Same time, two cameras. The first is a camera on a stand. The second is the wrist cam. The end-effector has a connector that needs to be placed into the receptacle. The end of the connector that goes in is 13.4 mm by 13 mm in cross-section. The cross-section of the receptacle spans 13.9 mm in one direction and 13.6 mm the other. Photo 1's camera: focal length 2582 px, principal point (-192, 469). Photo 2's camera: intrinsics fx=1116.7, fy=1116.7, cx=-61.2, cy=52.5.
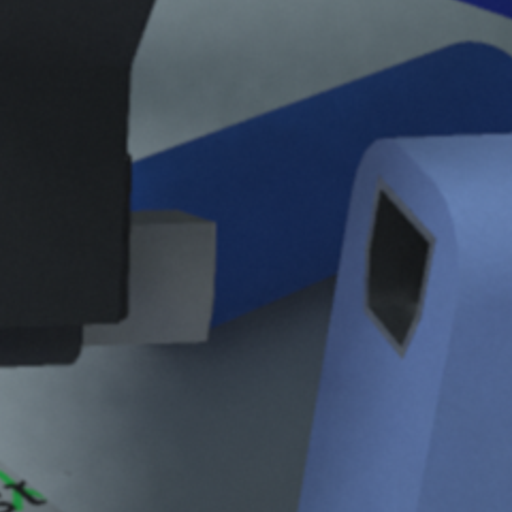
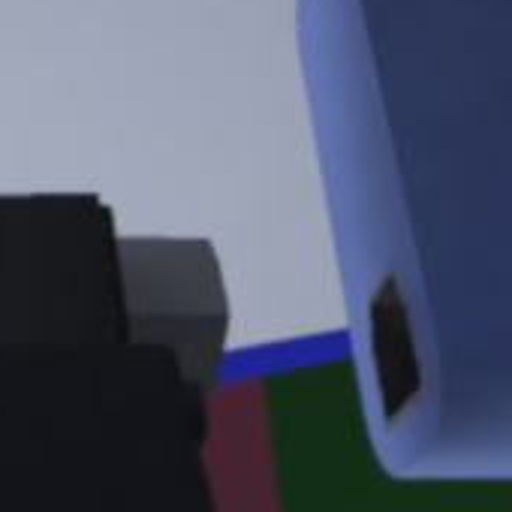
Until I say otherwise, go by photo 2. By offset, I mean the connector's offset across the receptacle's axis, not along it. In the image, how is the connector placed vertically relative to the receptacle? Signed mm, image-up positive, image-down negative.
+3.9 mm
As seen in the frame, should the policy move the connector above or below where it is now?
Below
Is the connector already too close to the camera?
Yes
